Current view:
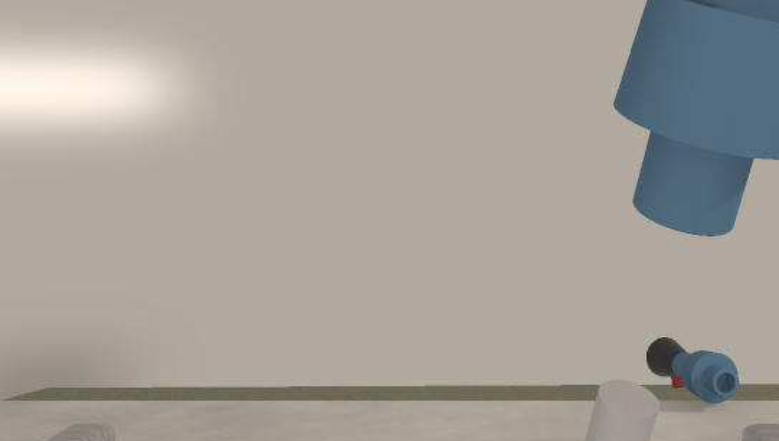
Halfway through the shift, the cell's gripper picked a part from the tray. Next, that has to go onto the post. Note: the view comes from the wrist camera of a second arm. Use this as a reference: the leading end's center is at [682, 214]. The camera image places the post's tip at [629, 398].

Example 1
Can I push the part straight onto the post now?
Yes. It's lined up and straight, so guide it straight on.
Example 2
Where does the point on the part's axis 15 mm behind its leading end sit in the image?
[710, 111]
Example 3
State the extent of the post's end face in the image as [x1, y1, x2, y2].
[598, 379, 659, 417]
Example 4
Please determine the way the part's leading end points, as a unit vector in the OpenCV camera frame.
[-0.20, 0.93, 0.31]
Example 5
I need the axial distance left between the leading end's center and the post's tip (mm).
30
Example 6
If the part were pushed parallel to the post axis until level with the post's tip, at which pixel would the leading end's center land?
[629, 398]
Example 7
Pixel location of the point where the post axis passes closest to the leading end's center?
[680, 214]
